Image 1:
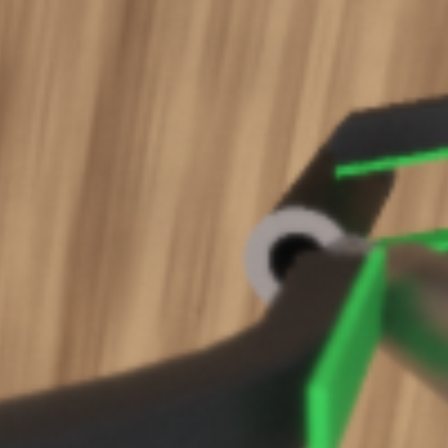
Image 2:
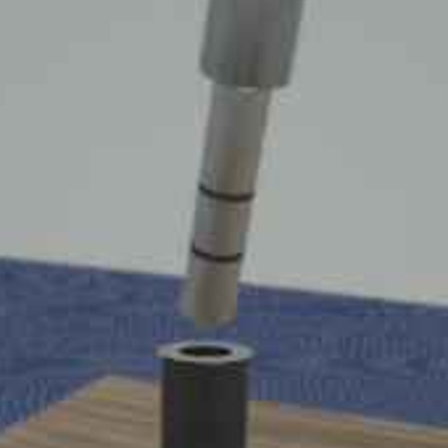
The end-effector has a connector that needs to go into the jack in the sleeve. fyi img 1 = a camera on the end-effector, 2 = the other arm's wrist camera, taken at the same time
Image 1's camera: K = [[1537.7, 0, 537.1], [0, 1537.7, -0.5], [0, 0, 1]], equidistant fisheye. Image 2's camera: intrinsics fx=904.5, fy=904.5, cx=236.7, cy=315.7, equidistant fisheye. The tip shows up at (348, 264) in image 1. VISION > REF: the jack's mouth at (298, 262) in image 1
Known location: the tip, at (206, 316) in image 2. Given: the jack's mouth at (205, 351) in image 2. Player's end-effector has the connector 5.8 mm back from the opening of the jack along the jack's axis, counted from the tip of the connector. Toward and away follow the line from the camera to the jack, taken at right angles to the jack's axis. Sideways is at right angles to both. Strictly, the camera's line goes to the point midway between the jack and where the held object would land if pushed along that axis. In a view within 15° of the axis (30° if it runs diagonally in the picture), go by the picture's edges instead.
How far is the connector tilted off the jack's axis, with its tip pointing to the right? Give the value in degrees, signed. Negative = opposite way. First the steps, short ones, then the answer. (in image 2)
Tip at (206, 316)
30 mm back along its center line: (244, 74)
If it were straight, that would be at (213, 63)
The difference has a component of 29.6 px to the right
At about 9.03 px/mm, that's 29.6 / 9.03 = 3.3 mm
Its tail end leans asin(3.3 / 30) = 6° that way, so its tip points to the left
Answer: -6

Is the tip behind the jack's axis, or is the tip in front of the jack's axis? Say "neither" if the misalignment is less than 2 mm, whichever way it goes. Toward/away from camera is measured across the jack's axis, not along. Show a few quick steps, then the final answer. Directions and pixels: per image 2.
Image 2: tip at (206, 316), jack at (205, 351)
Image 1: tip at (348, 264), jack at (298, 262)
Let g be the gap along the axis, d the offset away from image 2's camera, and s the offset to the right in image 2
s ≈ 0.0 mm
In image 2 it looks 4.2 mm out along the axis: 0.98 g + 0.22 d = 4.2
In image 1 it looks 4.6 mm across the axis (right is positive): -0.69 d - 0.72 s = 4.6
Solving: g = 5.8 mm, d = -6.7 mm
Answer: In front

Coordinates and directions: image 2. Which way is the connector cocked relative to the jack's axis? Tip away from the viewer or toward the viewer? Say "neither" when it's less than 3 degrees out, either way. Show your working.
If it were straight, the connector would be seen about 79° from end-on
It's seen about 59° from end-on
Its tail end leans 79 - 59 = 20° toward the viewer, so its tip points away from the viewer
Answer: Away
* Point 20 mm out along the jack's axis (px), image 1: (261, 322)
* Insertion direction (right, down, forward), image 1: [0.03, -0.13, 0.99]
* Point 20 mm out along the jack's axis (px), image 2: (209, 194)
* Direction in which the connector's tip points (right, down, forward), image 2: [-0.15, 0.85, 0.51]
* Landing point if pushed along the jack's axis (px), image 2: (205, 363)
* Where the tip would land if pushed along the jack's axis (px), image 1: (356, 248)
